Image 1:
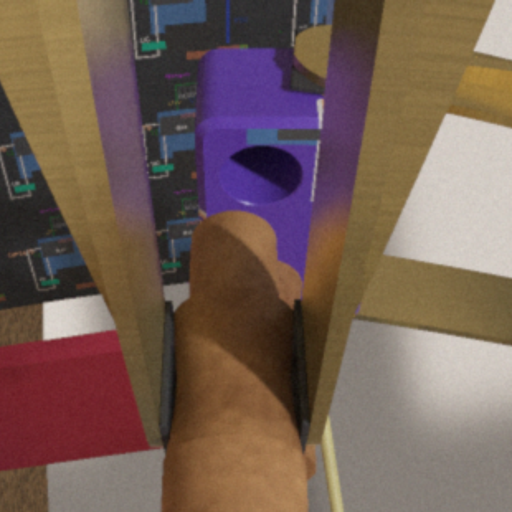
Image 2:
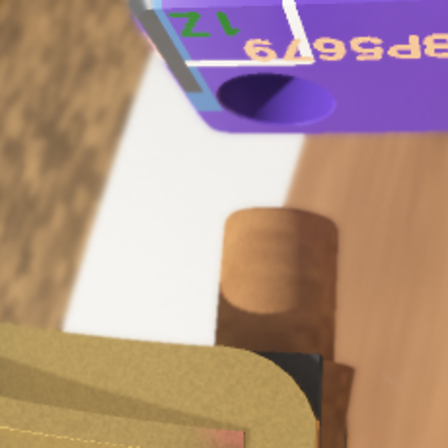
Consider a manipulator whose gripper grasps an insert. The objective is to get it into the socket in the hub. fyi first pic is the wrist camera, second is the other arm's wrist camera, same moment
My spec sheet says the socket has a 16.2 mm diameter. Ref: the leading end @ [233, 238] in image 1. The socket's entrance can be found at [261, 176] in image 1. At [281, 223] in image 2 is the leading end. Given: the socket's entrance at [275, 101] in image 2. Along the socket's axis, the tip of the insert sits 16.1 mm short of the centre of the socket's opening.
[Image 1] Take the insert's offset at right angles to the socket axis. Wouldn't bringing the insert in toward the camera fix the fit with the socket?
Yes

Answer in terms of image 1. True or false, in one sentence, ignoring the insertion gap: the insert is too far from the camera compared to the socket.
True, it is too far from the camera.
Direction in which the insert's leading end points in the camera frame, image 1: [-0.01, -0.88, 0.47]

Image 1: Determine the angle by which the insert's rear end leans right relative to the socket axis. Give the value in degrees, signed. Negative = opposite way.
-0.4

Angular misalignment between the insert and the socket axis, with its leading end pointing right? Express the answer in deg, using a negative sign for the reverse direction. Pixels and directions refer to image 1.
0.4
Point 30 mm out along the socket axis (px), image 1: [266, 293]
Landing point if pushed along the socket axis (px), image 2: [289, 118]

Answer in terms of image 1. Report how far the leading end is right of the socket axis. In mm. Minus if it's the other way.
-5.6
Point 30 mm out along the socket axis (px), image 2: [258, 312]
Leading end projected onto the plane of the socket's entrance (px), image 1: [233, 180]
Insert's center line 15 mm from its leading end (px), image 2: [275, 329]

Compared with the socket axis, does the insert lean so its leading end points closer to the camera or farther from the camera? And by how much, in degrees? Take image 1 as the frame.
Closer, 0.2 deg

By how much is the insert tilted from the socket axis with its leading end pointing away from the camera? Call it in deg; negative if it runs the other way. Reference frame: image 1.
-0.2
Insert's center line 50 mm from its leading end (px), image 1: [234, 489]
